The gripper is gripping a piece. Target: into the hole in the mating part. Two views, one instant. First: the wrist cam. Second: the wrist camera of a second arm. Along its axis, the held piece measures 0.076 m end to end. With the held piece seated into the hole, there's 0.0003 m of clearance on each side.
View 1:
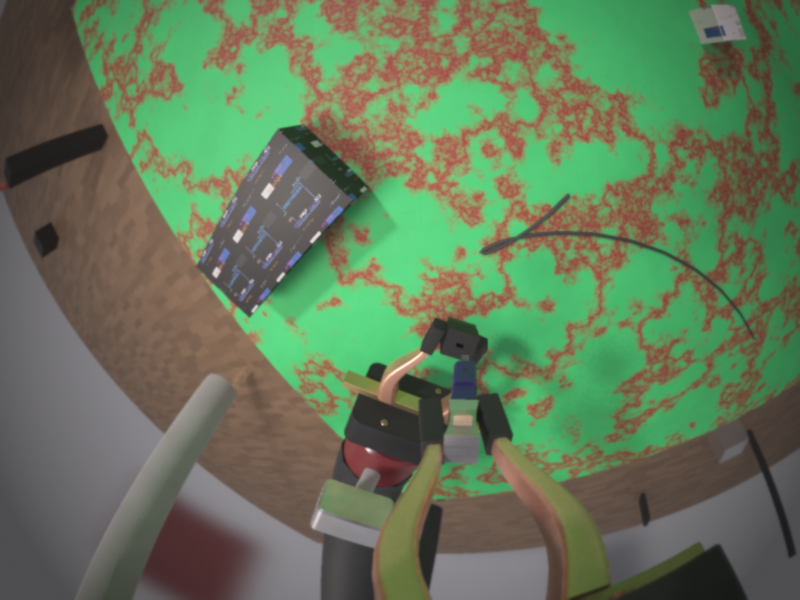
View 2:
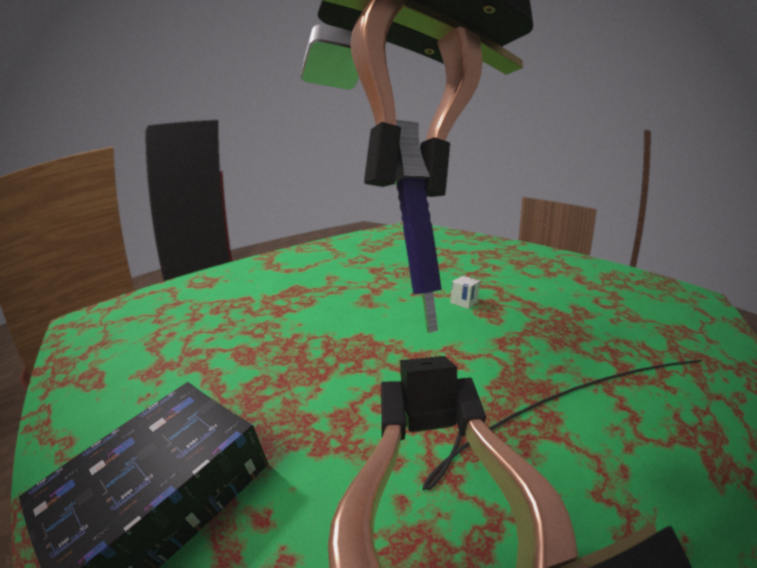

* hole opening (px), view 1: (460, 345)
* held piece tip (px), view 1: (465, 356)
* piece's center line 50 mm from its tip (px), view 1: (463, 406)
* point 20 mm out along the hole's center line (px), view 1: (462, 361)
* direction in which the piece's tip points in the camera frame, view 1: [0.20, -0.21, 0.96]
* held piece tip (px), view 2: (432, 331)
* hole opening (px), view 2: (427, 363)
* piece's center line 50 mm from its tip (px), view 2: (411, 191)
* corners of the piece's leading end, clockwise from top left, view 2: (427, 332), (435, 330), (438, 330), (429, 333)
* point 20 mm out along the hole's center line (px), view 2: (425, 308)
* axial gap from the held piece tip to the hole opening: 11.5 mm
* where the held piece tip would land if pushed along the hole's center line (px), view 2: (433, 363)
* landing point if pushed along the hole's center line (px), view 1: (463, 347)
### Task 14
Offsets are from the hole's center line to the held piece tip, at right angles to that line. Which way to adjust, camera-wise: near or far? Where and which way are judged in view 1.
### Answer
Near.
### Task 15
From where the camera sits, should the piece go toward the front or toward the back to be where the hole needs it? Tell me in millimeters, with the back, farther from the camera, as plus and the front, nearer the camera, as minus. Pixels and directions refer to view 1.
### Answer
-1.5 mm
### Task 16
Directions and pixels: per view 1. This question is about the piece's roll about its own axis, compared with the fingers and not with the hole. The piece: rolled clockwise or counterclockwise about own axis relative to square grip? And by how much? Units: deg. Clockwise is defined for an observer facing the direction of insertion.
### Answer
Can't tell exactly from this view: somewhere between 16.0° clockwise and 16.0° counterclockwise. I'd look again from closer, or from another side.
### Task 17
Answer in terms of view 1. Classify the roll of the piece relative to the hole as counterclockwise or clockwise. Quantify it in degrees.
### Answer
Hard to tell from this view: somewhere between 8.0° clockwise and 24.0° counterclockwise. I'd look again from closer, or from another side.
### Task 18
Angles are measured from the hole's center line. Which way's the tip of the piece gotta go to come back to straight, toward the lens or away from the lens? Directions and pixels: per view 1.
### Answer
Toward
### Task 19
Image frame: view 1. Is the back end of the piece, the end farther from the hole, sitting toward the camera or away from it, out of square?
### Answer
Toward the camera
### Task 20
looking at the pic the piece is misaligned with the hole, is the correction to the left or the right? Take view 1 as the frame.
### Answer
to the left
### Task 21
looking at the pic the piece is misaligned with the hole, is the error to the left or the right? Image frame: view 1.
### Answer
to the right
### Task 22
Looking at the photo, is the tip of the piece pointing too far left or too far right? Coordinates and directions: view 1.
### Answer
It's pointing too far right.
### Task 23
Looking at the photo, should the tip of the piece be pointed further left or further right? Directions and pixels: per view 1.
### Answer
It should be pointed further left.
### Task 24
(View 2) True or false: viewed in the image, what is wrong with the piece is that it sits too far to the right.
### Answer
True
